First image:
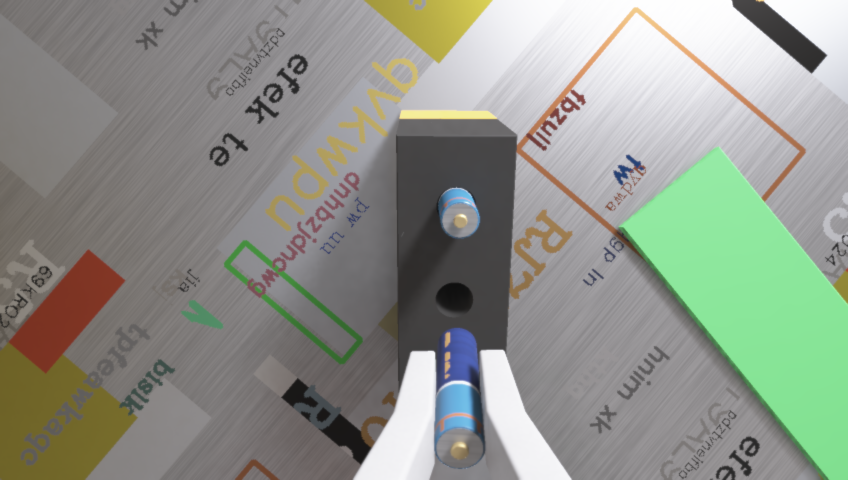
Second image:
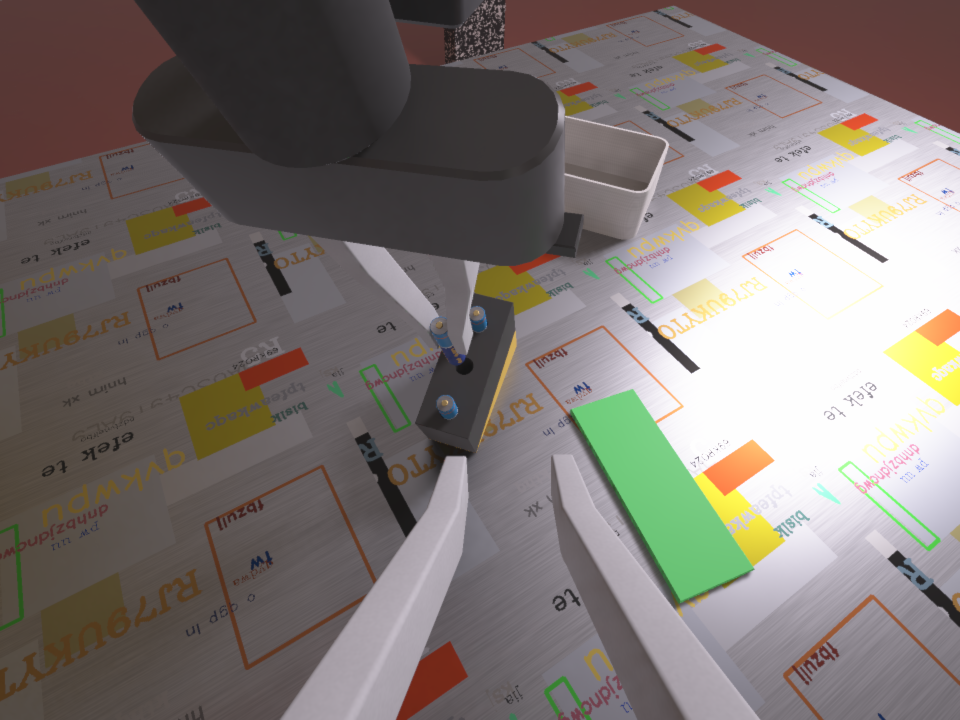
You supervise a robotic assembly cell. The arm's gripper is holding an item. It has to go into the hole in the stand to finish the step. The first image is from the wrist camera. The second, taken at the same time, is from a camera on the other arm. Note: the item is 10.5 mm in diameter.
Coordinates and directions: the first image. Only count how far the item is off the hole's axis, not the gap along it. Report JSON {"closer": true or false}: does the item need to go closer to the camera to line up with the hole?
{"closer": true}

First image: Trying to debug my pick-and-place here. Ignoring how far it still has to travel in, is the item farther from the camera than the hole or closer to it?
Farther

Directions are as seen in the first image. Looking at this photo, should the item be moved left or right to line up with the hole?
It should be moved right.

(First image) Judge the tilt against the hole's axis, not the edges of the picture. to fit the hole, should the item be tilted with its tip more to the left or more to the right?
left

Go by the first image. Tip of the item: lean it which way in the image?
Left
